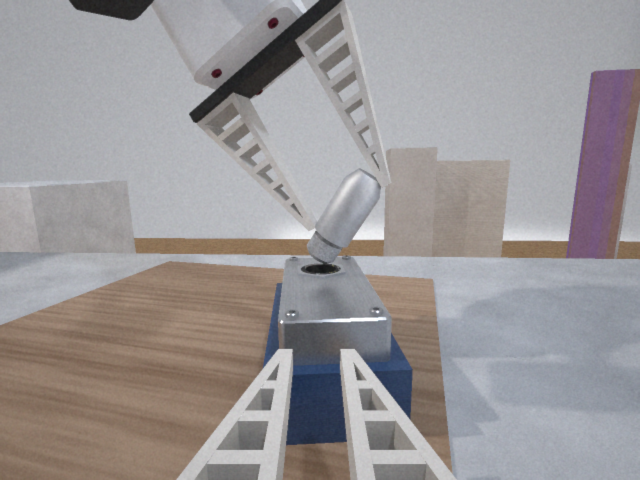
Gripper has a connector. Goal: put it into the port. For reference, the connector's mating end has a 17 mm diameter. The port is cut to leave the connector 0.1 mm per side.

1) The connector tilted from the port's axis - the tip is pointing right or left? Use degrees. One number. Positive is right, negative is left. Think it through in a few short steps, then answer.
Tip at (318, 256)
50 mm back along its center line: (369, 176)
If it were straight, that would be at (316, 161)
The difference has a component of 51.4 px right
At about 2.0 px/mm, that's 51.4 / 2.0 = 25.7 mm
Its back end leans asin(25.7 / 50) = 31° that way, so its tip points left
Answer: -31

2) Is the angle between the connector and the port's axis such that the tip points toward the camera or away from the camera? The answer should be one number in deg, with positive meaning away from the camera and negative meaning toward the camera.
11

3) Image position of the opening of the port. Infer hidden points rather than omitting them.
(320, 268)

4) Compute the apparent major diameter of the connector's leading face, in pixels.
22 px

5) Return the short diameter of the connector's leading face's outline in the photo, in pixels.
8 px

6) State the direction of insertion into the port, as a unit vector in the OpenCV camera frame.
[0.01, 0.98, 0.21]

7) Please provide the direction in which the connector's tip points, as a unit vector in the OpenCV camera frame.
[-0.50, 0.79, 0.34]

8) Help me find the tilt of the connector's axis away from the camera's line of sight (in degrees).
69 deg

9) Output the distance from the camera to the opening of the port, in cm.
20.2 cm

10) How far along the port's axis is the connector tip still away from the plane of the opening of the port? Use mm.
8.6 mm

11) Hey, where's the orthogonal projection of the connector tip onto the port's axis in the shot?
(320, 253)

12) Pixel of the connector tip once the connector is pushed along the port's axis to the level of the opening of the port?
(318, 271)
